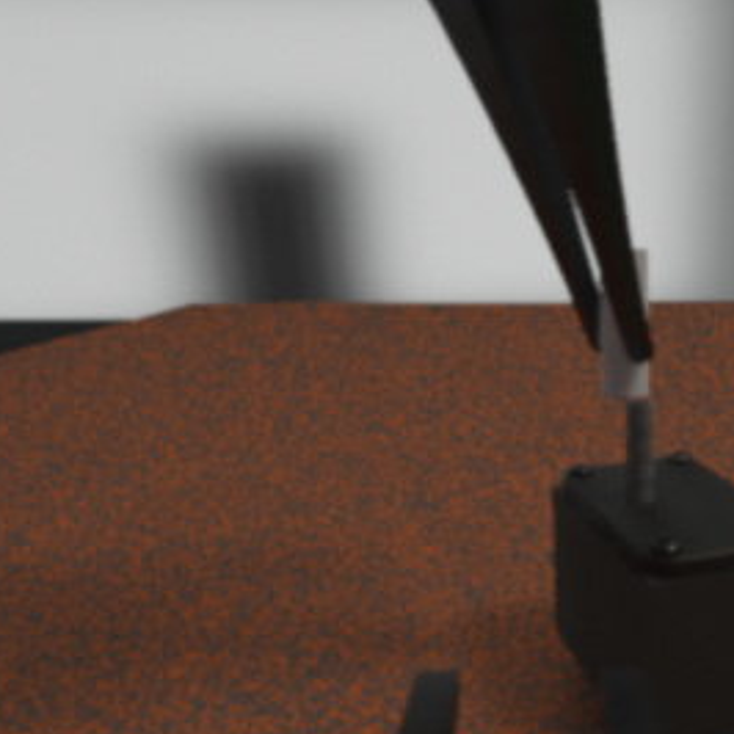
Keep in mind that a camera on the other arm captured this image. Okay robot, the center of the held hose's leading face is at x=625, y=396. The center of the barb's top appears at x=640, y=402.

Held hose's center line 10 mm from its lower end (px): x=624, y=355
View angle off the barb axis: 76°
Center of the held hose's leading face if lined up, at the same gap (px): x=640, y=396
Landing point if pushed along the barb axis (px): x=625, y=402
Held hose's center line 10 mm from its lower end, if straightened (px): x=625, y=356
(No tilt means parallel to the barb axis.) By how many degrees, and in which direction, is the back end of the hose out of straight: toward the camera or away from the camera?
7°, away from the camera
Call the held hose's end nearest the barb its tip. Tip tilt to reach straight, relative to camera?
7° away from the camera.
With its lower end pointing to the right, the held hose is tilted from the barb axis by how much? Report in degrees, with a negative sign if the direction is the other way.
2
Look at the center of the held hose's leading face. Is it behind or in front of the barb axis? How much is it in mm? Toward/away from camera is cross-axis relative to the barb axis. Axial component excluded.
Hard to tell from this view: probably between 6.0 mm in front and 6.0 mm behind. I'd look again from closer, or from another side.
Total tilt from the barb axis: 7°
